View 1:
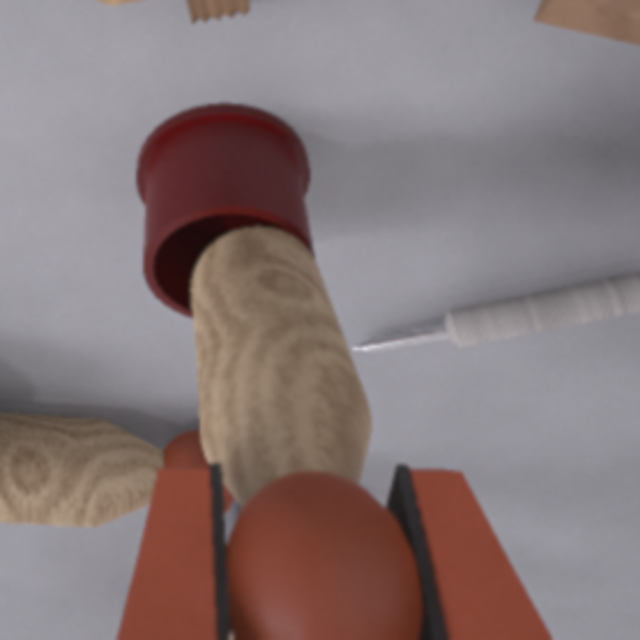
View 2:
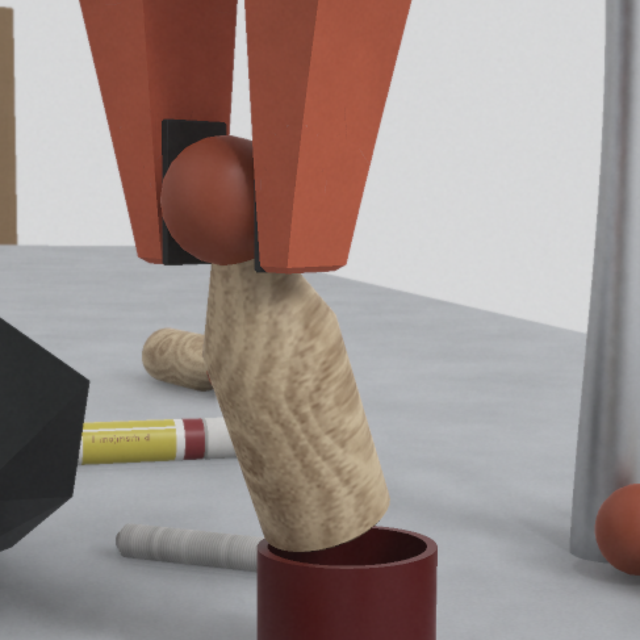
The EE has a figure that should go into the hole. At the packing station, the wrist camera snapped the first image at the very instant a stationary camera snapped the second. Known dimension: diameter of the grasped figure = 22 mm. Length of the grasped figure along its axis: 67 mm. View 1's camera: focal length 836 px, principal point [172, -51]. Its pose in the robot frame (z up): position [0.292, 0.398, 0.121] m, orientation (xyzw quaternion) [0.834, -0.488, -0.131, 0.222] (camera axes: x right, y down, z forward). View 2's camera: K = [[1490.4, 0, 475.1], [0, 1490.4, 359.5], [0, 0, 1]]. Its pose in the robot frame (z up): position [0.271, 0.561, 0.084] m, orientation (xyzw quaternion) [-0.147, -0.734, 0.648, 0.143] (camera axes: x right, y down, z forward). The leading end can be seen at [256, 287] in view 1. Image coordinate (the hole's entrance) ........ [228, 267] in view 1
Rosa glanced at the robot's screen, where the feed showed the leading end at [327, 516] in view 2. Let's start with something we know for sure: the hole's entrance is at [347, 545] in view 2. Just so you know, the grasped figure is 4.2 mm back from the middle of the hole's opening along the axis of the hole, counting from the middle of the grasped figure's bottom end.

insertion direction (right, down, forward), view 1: [0.00, -0.50, 0.87]
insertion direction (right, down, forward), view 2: [-0.02, 0.99, 0.12]
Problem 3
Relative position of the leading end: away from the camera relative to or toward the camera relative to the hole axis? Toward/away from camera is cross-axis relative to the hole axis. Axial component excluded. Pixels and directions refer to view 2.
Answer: away
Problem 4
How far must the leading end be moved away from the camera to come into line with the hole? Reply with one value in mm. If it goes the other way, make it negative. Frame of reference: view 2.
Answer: -3
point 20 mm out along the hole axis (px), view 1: [236, 376]
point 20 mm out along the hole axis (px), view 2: [348, 426]
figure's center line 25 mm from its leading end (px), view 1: [276, 382]
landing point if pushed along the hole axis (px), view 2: [327, 541]
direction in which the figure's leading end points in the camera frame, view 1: [-0.01, -0.12, 0.99]
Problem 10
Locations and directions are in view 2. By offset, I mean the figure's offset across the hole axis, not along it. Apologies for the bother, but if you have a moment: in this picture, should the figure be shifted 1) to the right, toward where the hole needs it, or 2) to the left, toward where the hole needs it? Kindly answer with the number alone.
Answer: 1
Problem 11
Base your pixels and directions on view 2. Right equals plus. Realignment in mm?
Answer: 3 mm
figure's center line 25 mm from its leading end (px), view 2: [285, 386]
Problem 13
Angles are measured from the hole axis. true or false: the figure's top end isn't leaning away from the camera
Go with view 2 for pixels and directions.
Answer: true
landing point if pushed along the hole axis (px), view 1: [254, 267]
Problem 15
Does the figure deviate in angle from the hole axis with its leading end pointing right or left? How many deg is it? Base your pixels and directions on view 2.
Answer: 15.7° right
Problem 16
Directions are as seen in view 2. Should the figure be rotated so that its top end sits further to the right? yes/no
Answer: yes
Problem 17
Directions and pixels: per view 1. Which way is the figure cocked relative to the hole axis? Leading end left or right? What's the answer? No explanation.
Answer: left
